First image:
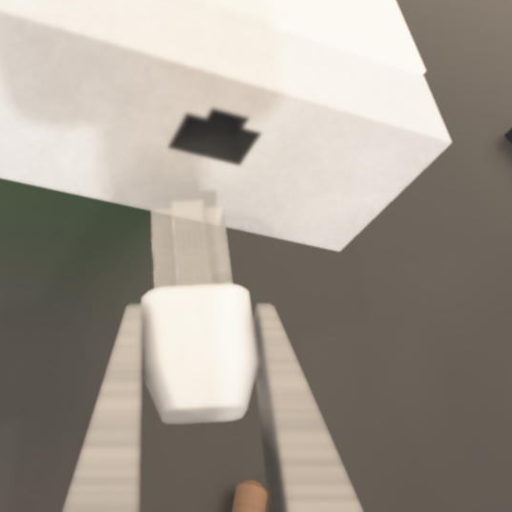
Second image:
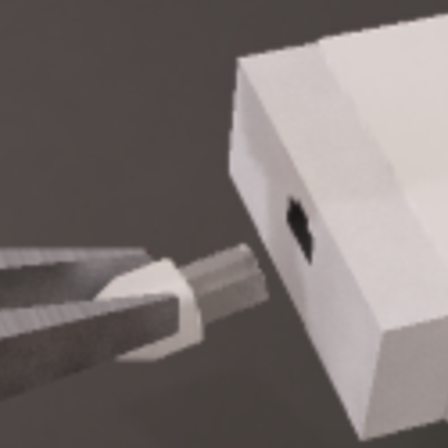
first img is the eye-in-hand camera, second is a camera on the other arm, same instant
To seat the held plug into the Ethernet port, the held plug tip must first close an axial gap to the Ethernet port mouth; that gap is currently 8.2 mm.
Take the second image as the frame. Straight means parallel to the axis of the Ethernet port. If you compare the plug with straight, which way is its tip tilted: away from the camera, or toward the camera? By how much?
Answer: Toward the camera, 2 degrees
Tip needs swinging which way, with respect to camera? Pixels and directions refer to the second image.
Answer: Away from the camera.
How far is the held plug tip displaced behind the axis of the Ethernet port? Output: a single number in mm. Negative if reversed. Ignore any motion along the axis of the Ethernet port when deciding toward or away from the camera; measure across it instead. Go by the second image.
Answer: 8.8
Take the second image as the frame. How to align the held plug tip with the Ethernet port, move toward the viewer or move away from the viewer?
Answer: Toward
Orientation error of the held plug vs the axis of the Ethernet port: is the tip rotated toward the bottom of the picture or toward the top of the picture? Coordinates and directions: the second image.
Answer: Up
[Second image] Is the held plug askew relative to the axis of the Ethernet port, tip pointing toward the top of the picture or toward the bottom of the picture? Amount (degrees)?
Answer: 8 deg up
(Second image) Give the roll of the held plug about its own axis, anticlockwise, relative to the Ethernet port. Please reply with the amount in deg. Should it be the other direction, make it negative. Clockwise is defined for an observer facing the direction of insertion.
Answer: 20
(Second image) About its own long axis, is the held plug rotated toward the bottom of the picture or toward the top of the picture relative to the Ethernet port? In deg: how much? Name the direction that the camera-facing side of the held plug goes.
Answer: 20 deg up
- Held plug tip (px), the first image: (185, 217)
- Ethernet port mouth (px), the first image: (214, 140)
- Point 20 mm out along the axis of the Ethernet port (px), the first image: (224, 240)
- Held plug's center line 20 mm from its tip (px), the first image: (196, 333)
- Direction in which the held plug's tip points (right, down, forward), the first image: [-0.05, -0.87, 0.48]
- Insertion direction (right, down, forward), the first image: [-0.01, -0.80, 0.60]
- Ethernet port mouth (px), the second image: (300, 229)
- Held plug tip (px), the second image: (255, 271)
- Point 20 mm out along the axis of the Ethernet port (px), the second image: (202, 251)
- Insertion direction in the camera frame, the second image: [0.94, -0.19, 0.27]
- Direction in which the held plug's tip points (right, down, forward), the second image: [0.91, -0.34, 0.24]
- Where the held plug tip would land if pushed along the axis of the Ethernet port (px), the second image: (293, 262)
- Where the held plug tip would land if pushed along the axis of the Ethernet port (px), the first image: (183, 180)
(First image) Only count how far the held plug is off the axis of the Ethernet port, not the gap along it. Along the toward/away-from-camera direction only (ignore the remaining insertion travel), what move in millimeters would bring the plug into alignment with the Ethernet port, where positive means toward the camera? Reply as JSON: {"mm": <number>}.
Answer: {"mm": 9.1}
